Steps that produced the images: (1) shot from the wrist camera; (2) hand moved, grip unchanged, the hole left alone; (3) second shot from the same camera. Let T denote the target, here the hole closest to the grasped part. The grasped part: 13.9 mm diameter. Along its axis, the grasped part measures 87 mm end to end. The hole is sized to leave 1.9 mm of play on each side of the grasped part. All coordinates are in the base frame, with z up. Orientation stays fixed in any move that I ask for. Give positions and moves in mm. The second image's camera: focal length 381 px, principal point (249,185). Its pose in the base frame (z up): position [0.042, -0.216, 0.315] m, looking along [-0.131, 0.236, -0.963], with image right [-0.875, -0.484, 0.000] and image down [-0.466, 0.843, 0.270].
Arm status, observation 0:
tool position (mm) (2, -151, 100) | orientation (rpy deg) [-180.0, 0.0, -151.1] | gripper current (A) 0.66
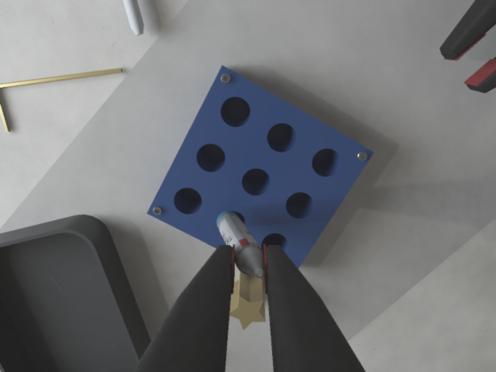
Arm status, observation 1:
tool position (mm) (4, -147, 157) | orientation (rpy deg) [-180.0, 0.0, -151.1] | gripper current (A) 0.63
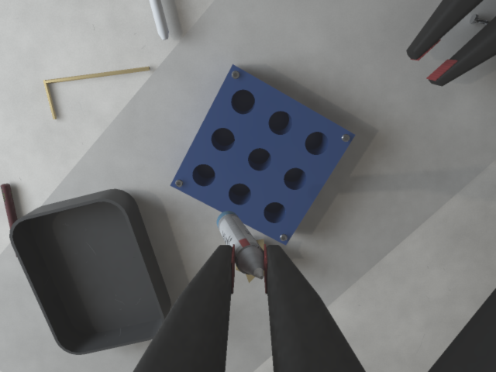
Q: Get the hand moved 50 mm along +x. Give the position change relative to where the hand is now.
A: (50, 0, 0)

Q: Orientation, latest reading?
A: [-180.0, 0.0, -151.1]
